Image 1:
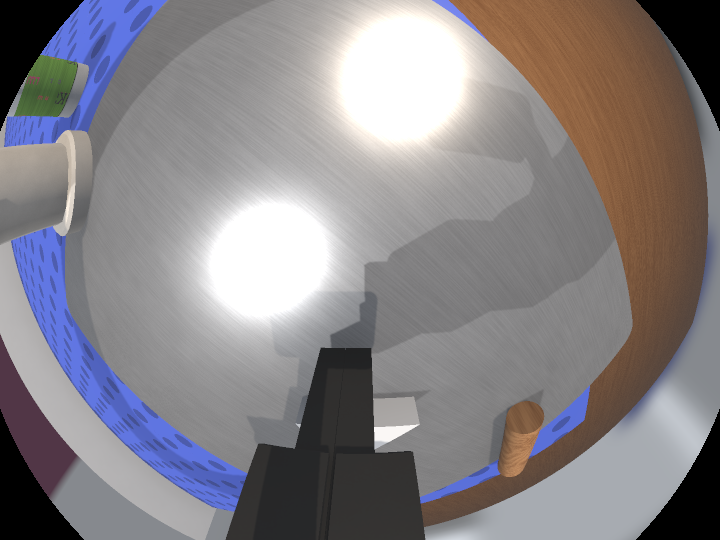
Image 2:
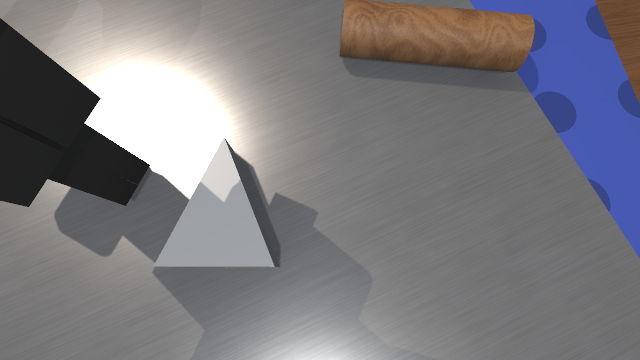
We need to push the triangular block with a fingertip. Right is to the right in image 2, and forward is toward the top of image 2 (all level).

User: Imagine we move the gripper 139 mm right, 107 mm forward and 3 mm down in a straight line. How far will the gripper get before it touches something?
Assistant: About 133 mm
